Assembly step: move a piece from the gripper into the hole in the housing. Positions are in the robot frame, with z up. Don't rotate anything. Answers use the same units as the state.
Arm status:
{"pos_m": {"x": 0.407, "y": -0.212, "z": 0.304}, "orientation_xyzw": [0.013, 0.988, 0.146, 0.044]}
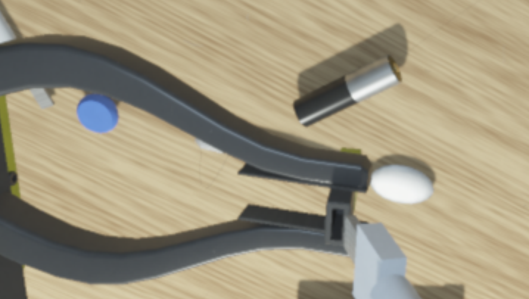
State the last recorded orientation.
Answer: [0.013, 0.988, 0.146, 0.044]
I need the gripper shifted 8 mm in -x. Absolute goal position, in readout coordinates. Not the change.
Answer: {"x": 0.399, "y": -0.212, "z": 0.304}
